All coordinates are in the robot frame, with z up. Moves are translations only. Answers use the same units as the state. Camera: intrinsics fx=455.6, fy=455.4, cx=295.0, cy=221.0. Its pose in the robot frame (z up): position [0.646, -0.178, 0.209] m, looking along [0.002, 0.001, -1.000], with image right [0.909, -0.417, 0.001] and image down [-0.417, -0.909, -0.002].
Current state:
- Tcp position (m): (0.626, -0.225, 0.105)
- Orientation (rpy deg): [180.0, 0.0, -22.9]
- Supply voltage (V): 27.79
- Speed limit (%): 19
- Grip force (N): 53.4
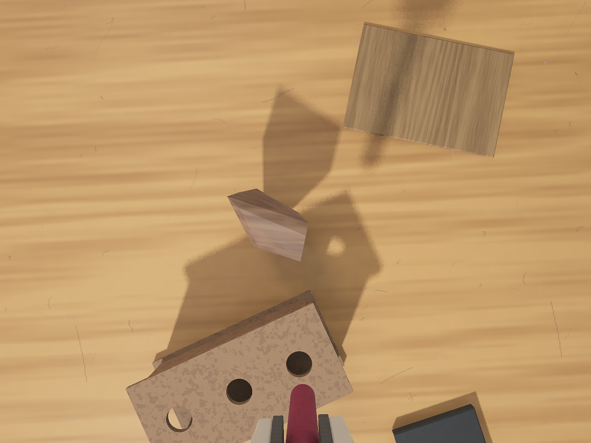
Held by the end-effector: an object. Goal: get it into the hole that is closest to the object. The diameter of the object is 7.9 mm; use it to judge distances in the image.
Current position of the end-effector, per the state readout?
(0.626, -0.225, 0.105)
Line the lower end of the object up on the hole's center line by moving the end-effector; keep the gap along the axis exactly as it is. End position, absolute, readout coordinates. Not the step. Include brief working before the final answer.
Now at (0.626, -0.225, 0.105)
Move by (0.000, 0.002, 0.000)
x: 0.626 + 0.000 = 0.626
y: -0.225 + 0.002 = -0.223
z: 0.105 + 0.000 = 0.105
Final answer: (0.626, -0.223, 0.105)
